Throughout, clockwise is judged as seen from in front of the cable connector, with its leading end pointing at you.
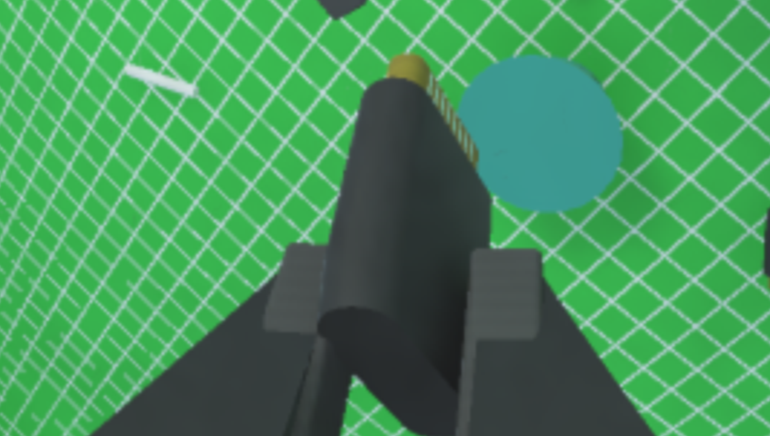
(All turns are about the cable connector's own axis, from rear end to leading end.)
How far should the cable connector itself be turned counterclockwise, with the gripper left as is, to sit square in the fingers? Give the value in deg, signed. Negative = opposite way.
22
